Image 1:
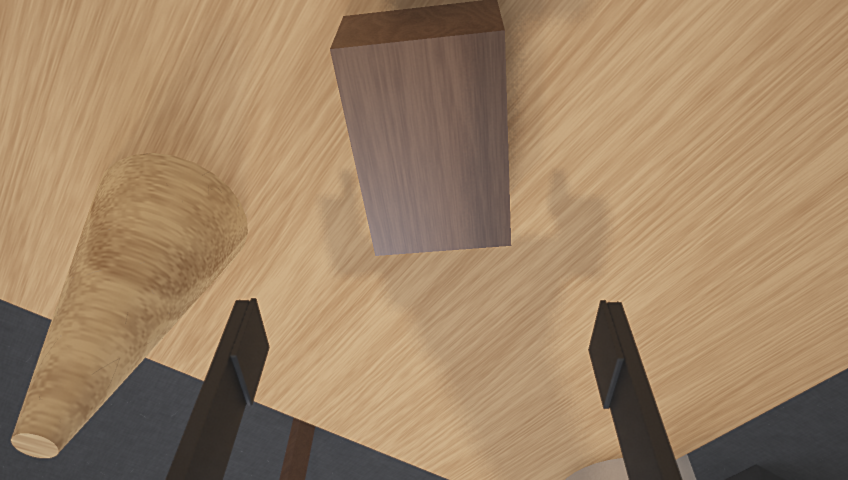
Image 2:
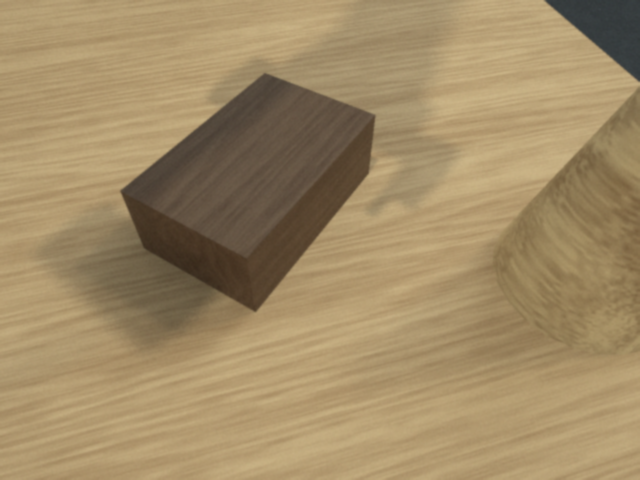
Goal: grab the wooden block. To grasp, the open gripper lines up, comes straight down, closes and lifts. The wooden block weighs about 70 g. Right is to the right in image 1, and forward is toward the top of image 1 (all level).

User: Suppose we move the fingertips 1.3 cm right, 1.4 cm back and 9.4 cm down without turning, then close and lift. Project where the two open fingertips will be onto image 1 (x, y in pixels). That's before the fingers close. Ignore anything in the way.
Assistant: [367, 161] and [569, 161]

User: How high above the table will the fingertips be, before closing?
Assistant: 1.1 cm

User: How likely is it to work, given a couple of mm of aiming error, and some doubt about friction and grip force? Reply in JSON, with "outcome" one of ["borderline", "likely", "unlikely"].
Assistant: {"outcome": "borderline"}
